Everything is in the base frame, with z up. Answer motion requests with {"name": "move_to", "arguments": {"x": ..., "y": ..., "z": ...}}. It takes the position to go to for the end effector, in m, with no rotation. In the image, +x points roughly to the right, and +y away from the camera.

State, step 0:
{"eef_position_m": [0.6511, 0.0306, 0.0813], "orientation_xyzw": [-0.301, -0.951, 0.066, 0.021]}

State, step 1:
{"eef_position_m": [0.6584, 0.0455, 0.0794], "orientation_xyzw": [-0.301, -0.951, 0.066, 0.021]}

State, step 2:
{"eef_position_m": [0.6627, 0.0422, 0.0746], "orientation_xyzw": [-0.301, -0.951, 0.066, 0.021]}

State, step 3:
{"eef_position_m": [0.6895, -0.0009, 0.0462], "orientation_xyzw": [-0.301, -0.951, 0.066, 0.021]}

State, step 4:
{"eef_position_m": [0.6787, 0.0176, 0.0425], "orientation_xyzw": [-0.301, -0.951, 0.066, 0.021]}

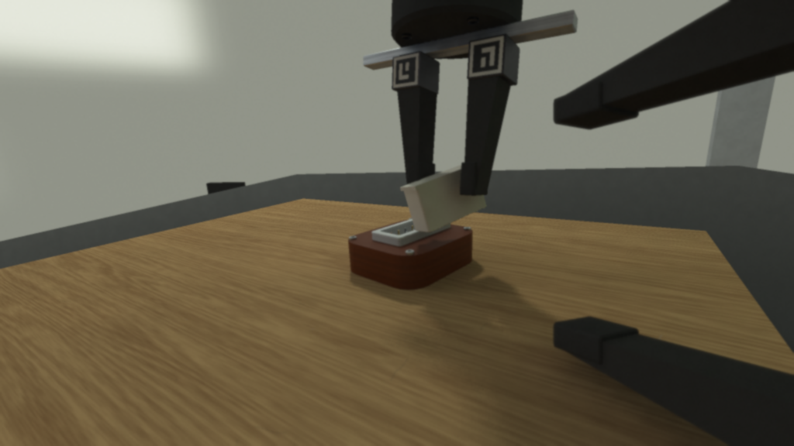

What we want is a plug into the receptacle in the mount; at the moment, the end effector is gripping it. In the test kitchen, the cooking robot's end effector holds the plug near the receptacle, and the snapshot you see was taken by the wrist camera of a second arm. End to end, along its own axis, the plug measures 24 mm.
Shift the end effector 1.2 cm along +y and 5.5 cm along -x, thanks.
{"name": "move_to", "arguments": {"x": 0.6237, "y": 0.0296, "z": 0.0425}}
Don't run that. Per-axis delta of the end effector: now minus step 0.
[0.0276, -0.0130, -0.0388]
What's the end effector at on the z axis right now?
0.0425 m
